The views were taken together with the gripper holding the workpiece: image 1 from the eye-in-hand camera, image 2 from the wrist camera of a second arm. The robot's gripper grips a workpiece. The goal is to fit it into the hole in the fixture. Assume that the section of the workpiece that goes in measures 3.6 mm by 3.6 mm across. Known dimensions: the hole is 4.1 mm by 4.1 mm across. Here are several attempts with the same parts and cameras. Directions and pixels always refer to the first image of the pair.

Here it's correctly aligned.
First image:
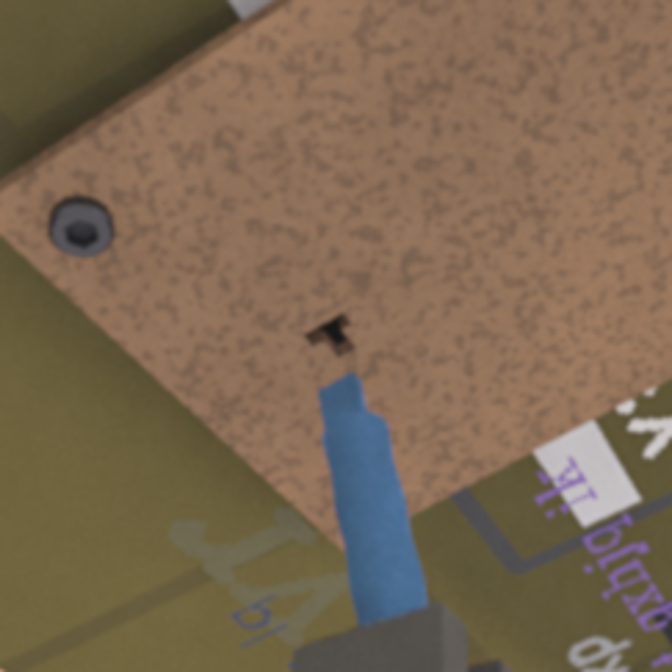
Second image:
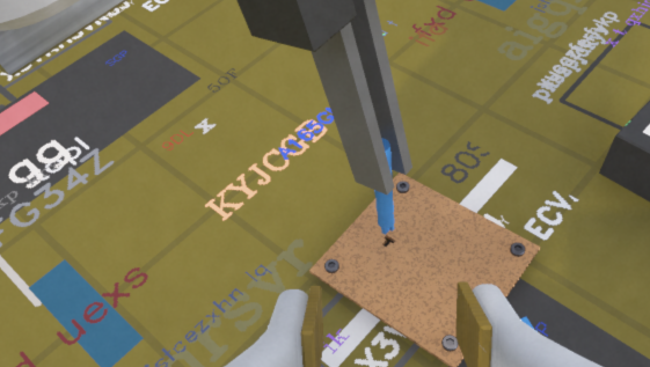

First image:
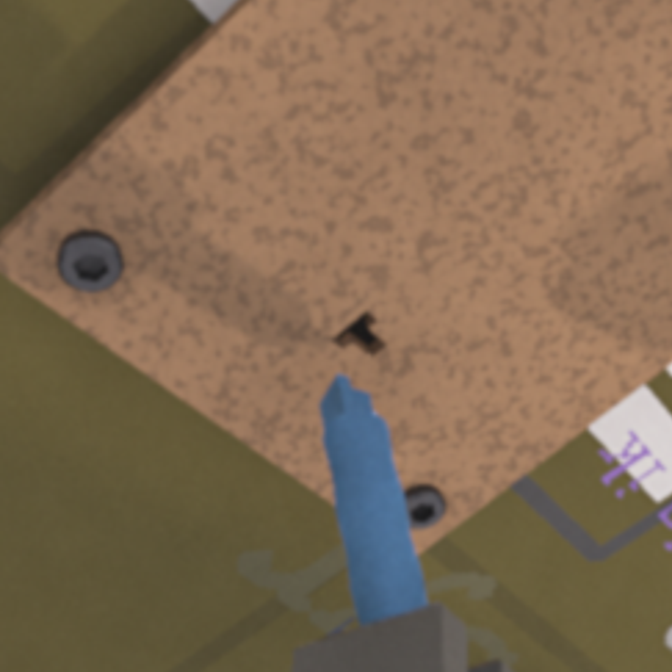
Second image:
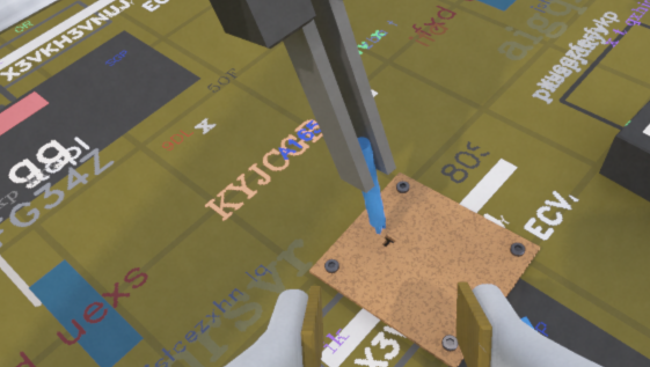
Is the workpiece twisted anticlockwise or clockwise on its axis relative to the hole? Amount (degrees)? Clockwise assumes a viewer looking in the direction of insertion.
anticlockwise, 23 degrees
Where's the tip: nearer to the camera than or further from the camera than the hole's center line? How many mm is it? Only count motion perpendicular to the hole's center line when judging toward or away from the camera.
further, 1 mm
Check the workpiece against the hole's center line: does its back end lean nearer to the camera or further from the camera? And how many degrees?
further, 3 degrees
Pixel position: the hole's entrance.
[364, 338]
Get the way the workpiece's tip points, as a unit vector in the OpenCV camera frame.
[-0.20, -0.76, 0.62]

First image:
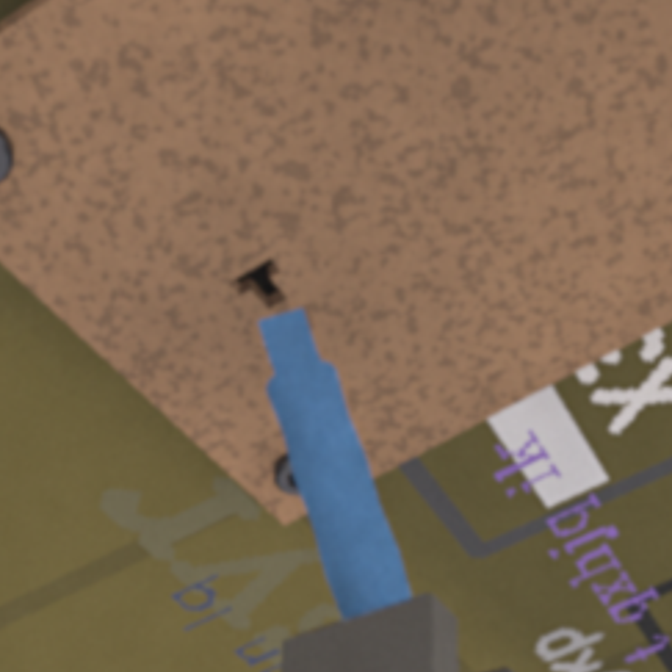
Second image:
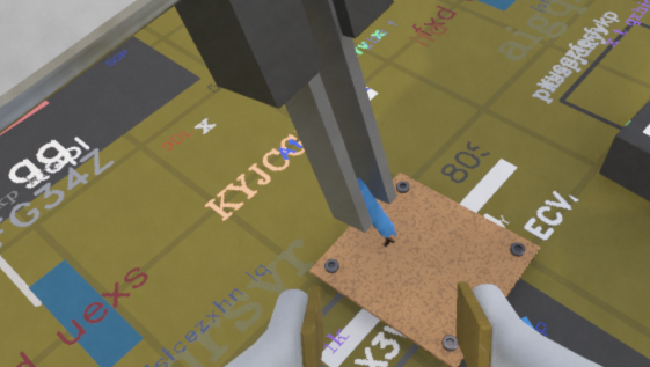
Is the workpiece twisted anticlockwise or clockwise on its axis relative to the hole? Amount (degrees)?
clockwise, 23 degrees
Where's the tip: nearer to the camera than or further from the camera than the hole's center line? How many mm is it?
nearer, 1 mm
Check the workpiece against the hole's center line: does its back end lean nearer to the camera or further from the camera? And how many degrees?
further, 17 degrees
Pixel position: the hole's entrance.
[264, 287]
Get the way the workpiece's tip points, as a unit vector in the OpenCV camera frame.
[-0.32, -0.88, 0.36]

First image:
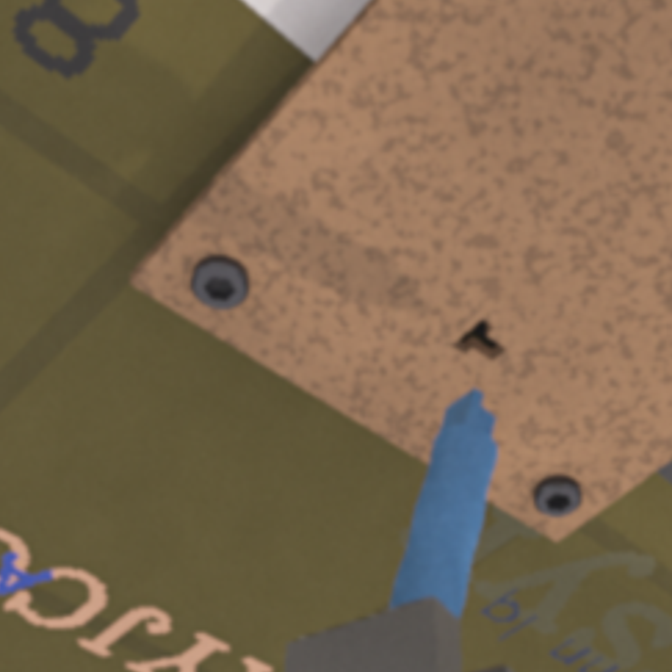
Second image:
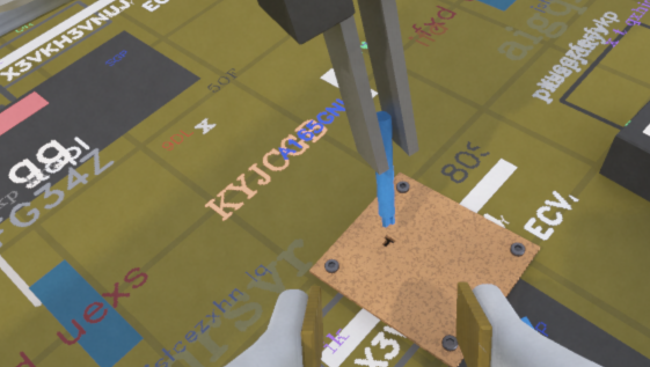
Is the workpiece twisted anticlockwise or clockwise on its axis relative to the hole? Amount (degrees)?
clockwise, 1 degree
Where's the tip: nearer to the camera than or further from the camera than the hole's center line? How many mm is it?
0 mm
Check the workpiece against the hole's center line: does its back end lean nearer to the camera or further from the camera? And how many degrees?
nearer, 2 degrees
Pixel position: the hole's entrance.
[483, 343]
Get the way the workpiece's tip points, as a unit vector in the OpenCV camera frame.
[0.17, -0.74, 0.65]

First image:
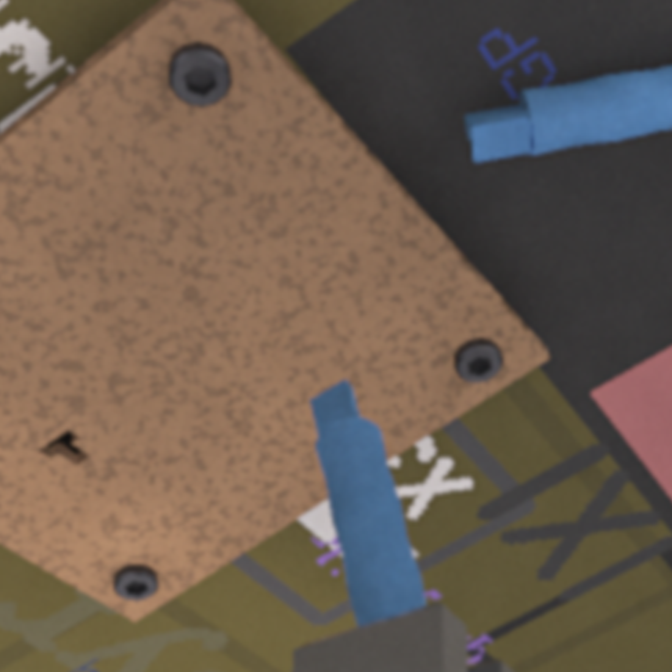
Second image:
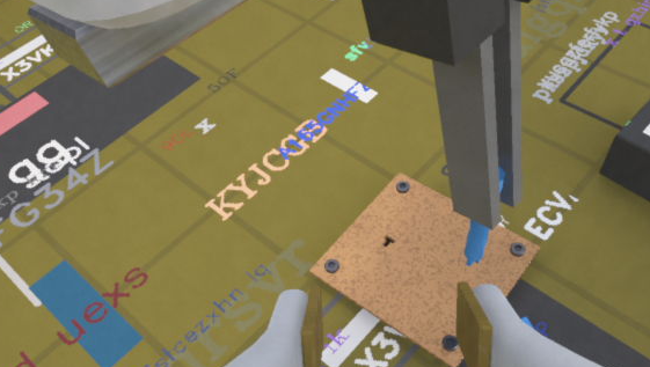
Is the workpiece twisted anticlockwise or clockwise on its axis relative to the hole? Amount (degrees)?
clockwise, 5 degrees
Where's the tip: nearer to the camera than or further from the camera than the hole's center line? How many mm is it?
nearer, 20 mm
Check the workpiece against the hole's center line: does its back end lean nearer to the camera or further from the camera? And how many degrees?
nearer, 2 degrees
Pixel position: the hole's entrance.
[68, 450]
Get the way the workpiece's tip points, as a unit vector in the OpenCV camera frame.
[-0.23, -0.74, 0.63]

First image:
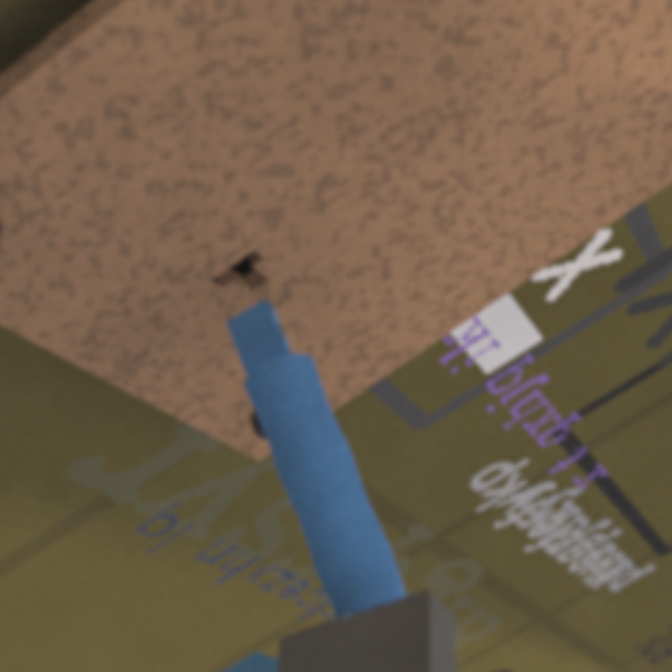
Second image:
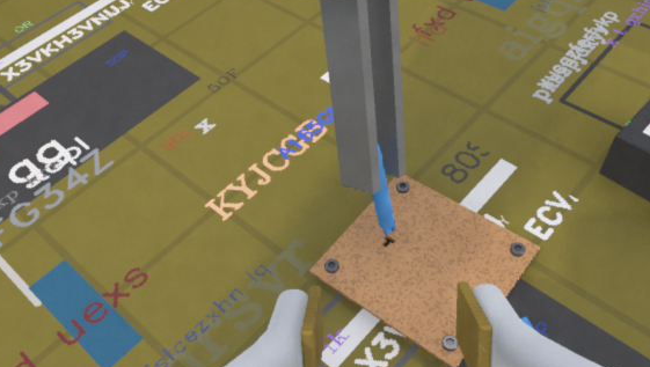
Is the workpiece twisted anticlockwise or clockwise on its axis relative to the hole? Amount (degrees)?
clockwise, 1 degree
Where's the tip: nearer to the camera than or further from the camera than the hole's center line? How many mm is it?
nearer, 1 mm
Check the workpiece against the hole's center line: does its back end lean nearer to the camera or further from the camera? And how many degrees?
further, 4 degrees
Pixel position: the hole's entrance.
[246, 276]
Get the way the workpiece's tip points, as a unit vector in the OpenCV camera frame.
[-0.38, -0.88, 0.29]
